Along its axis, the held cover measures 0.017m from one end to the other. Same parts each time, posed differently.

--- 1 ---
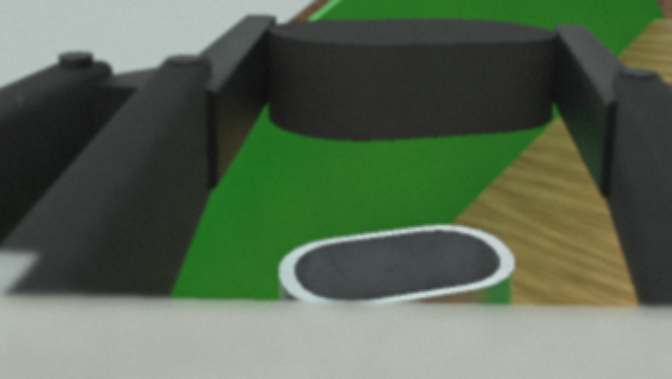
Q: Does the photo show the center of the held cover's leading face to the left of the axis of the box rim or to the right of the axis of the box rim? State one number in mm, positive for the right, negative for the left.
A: 2
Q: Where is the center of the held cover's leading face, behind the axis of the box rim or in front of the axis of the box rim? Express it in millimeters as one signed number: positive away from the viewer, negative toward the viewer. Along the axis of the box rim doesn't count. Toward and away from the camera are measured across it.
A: -6
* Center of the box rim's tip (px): (399,262)
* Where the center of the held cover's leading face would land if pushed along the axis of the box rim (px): (408,277)
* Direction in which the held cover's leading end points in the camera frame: [-0.04, 0.99, 0.13]

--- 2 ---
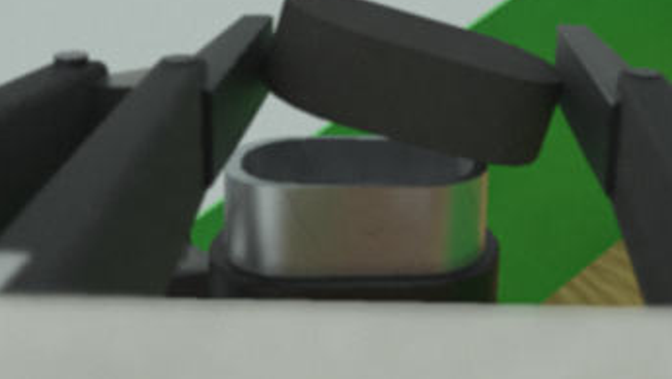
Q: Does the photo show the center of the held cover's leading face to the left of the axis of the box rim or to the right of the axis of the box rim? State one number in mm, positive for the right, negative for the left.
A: 8
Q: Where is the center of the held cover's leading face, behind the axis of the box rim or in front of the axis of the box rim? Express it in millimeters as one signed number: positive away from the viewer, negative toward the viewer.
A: 6
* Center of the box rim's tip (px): (358,159)
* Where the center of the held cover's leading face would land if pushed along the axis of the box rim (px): (401,150)
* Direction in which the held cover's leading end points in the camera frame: [-0.30, 0.94, 0.17]

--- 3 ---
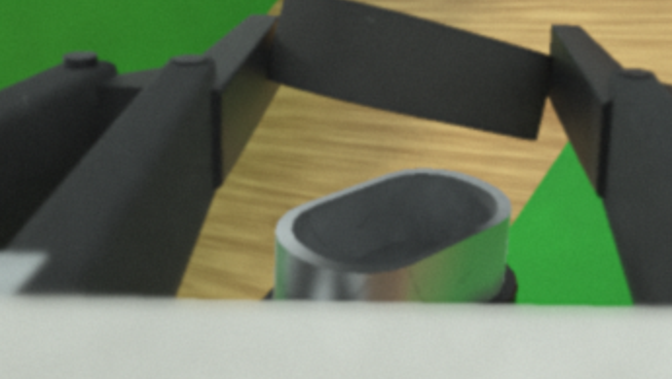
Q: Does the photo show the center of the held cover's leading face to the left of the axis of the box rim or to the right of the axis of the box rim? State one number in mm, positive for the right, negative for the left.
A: 0
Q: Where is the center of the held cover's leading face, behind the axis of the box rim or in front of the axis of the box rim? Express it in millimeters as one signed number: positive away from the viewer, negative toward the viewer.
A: 6
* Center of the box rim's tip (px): (399,214)
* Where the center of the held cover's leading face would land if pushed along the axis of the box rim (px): (398,200)
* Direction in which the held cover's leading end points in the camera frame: [-0.23, 0.97, -0.06]

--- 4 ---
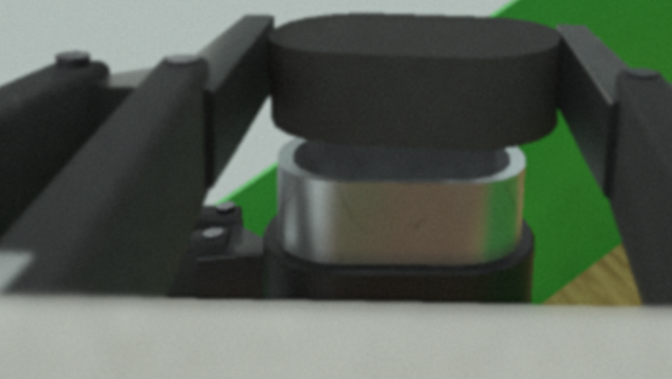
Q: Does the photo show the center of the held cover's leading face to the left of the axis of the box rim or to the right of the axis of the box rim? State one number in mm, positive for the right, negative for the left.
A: 2
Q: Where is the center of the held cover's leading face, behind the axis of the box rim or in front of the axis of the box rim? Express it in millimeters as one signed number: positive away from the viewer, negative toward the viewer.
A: -3
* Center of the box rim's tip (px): (402,154)
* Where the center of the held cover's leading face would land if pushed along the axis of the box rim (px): (413,160)
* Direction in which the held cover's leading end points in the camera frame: [0.00, 0.98, 0.22]

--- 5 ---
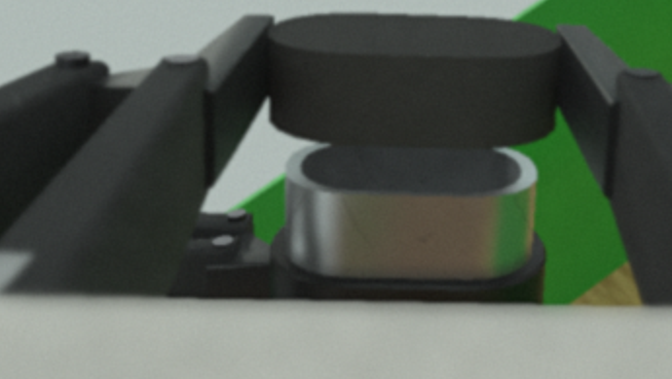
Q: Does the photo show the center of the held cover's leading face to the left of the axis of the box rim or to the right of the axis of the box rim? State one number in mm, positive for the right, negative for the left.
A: 0
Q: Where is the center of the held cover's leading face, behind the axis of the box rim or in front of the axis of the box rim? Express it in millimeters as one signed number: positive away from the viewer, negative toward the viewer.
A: 0
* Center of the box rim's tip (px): (411,165)
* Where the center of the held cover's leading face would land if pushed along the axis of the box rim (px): (411,165)
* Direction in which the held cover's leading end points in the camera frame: [-0.04, 0.98, 0.22]

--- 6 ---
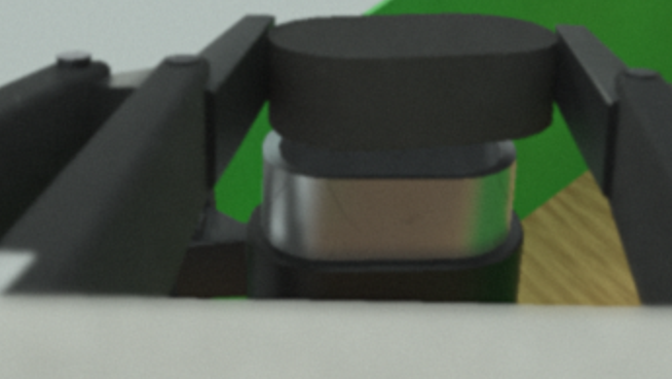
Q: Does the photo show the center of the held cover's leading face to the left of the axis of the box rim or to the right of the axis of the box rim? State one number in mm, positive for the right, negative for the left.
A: 4
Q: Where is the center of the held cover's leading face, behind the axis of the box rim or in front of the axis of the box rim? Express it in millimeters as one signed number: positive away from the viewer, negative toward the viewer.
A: 0
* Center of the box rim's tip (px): (391,145)
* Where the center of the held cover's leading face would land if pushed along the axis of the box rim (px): (411,145)
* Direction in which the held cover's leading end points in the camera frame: [-0.04, 0.98, 0.22]

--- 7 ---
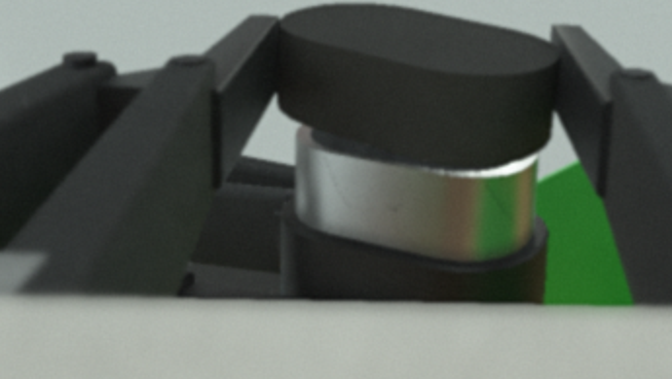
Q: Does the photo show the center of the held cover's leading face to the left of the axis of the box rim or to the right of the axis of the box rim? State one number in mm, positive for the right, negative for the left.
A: -1
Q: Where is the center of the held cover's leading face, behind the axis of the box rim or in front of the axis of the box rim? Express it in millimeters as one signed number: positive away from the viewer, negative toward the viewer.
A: -2
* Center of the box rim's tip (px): (415,139)
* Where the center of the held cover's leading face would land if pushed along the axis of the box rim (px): (410,143)
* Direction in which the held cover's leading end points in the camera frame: [-0.08, 0.96, 0.25]
